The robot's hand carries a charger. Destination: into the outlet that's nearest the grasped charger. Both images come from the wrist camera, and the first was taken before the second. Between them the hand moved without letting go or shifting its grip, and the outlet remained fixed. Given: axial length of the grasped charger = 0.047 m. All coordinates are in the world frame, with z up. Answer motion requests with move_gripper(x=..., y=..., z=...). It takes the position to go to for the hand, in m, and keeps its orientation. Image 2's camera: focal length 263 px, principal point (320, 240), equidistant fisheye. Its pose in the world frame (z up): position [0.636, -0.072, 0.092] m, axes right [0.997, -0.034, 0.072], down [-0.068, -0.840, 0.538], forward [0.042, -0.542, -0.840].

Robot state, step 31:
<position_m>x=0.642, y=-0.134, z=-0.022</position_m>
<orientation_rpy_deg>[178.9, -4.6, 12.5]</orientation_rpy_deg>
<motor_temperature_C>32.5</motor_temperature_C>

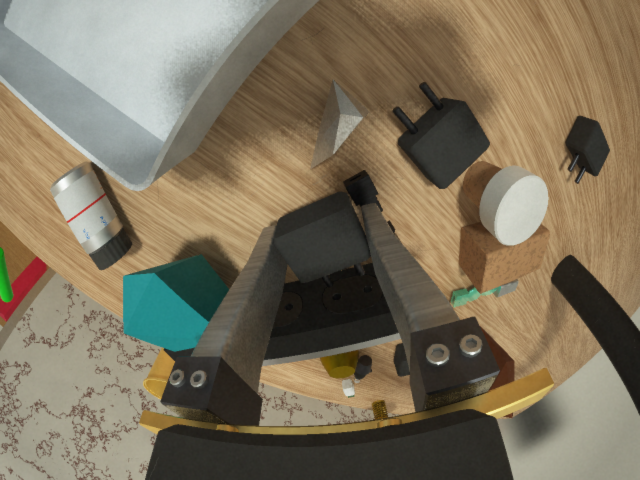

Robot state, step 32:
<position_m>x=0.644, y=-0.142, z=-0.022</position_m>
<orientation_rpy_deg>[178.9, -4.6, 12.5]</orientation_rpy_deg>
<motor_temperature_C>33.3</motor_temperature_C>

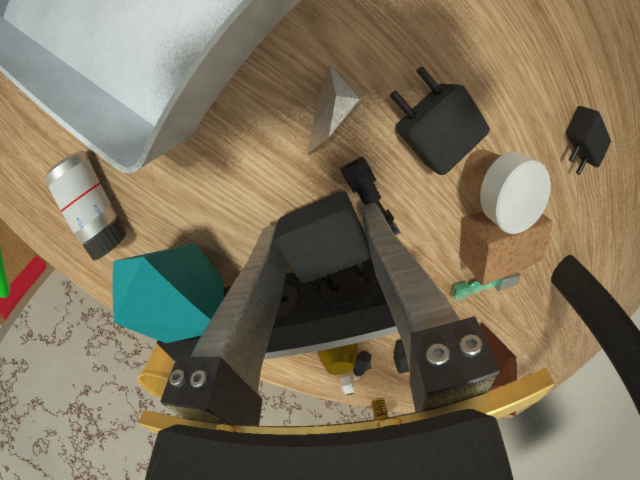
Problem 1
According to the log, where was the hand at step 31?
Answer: x=0.642, y=-0.134, z=-0.022
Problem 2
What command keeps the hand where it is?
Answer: move_gripper(x=0.644, y=-0.142, z=-0.022)
